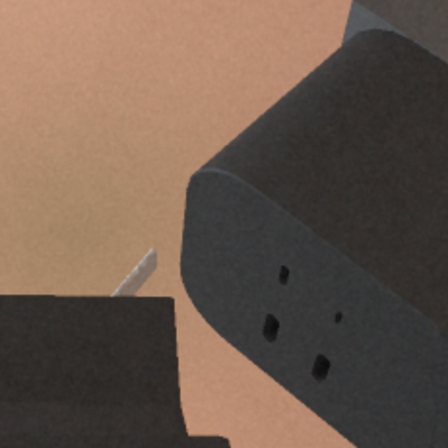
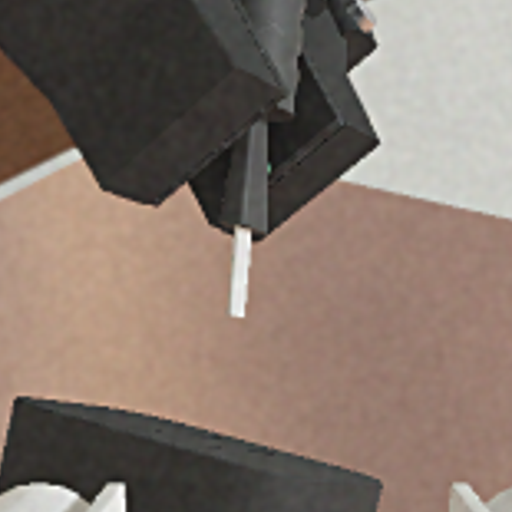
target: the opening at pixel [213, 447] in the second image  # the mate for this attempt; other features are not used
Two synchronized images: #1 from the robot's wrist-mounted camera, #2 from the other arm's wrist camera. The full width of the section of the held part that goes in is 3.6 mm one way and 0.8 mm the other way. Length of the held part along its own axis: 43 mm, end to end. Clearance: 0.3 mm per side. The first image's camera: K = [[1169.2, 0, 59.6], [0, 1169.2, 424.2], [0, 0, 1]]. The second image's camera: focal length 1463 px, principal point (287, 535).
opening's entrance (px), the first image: (283, 275)
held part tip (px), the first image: (154, 258)
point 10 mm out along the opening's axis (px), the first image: (230, 325)
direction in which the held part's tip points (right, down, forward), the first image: [0.60, -0.72, 0.33]
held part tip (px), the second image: (235, 316)
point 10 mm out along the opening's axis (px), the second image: (231, 372)
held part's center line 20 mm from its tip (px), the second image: (251, 143)
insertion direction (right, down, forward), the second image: [-0.23, 0.96, 0.12]
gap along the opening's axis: 17 mm
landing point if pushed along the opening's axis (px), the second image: (202, 456)
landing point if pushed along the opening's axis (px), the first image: (254, 169)
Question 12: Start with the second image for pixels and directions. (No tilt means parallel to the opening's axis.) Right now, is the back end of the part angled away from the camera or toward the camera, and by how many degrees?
Away from the camera, 3.1 degrees
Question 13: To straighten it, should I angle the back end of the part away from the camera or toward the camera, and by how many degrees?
Toward the camera, 3.1 degrees
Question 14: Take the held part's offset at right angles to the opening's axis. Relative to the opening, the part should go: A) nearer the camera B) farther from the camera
B
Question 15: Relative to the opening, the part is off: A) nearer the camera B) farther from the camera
A
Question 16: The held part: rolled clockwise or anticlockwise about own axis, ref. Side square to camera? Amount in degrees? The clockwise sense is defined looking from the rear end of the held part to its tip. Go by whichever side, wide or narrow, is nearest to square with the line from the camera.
Can't tell exactly from this view: probably between 70.0° clockwise and 20.0° clockwise. A closer look or another angle would help.
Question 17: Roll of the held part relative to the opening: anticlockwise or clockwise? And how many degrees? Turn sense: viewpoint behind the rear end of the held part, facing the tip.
2.8° anticlockwise
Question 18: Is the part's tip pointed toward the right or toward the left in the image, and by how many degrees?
Toward the right, 7.9°
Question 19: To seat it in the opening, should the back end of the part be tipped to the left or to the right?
right
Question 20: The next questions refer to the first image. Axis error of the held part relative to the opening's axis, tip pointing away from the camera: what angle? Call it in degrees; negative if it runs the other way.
4.0
